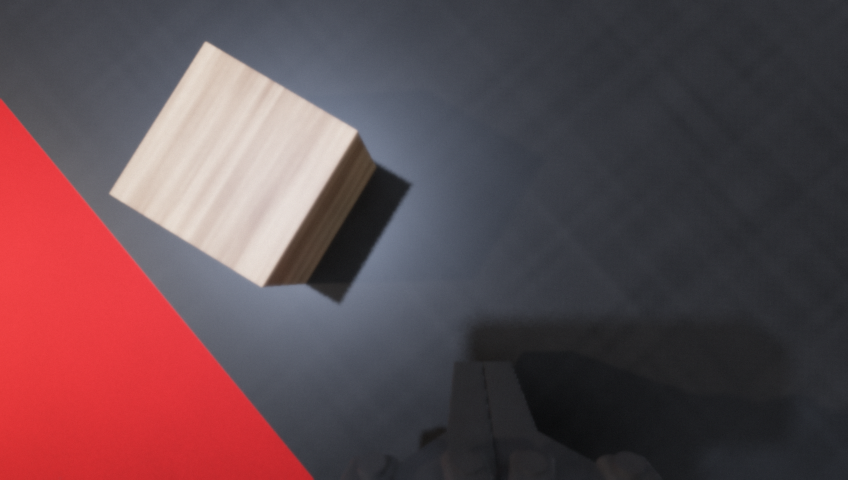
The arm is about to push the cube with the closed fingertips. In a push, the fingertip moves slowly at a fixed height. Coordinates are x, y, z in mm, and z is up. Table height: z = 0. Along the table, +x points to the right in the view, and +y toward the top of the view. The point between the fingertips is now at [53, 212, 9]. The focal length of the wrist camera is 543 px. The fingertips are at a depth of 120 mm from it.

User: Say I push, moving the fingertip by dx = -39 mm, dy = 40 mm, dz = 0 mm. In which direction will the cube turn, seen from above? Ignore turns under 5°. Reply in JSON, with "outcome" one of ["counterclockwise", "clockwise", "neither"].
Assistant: {"outcome": "neither"}
